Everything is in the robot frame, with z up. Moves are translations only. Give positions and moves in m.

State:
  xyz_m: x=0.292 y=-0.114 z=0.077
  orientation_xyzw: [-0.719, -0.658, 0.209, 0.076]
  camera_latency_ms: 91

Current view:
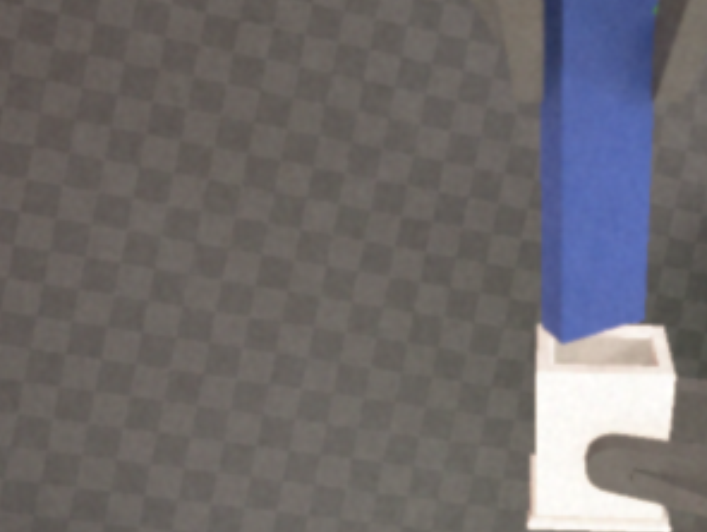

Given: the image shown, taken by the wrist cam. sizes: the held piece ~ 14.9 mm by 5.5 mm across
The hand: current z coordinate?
0.077 m
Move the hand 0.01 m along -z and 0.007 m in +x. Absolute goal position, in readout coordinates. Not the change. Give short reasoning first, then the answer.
Now at x=0.292 y=-0.114 z=0.077
Move by x=0.007 y=0.000 z=-0.010
x: 0.292 + 0.007 = 0.299
y: -0.114 + 0.000 = -0.114
z: 0.077 - 0.010 = 0.067
So: x=0.299 y=-0.114 z=0.067
